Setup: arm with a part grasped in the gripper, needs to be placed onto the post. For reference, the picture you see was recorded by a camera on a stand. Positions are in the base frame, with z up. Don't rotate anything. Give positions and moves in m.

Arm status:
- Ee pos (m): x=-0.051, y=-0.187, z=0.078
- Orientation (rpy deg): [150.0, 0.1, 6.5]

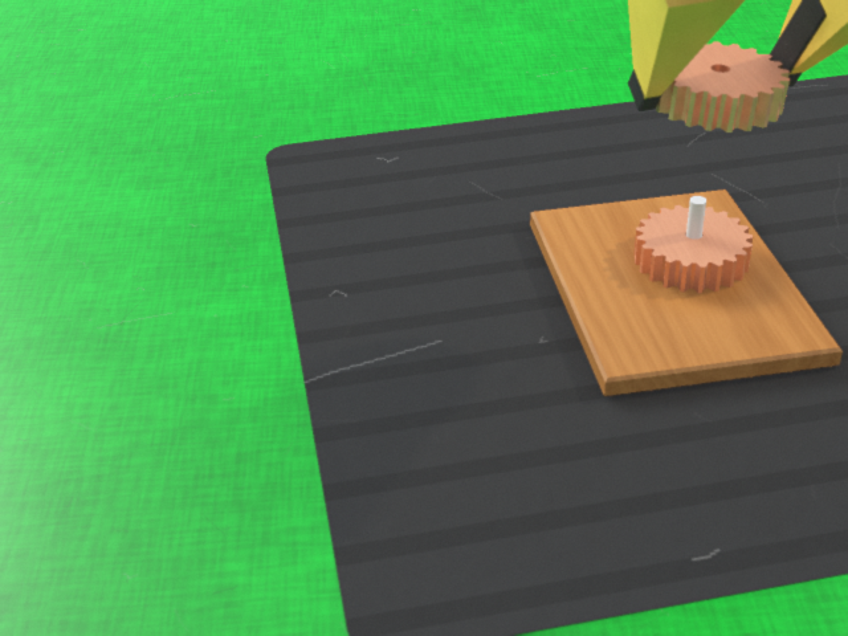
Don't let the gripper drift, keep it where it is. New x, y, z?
x=-0.051, y=-0.187, z=0.078
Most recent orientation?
[150.0, 0.1, 6.5]
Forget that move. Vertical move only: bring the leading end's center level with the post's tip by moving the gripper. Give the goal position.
x=-0.051, y=-0.187, z=0.033
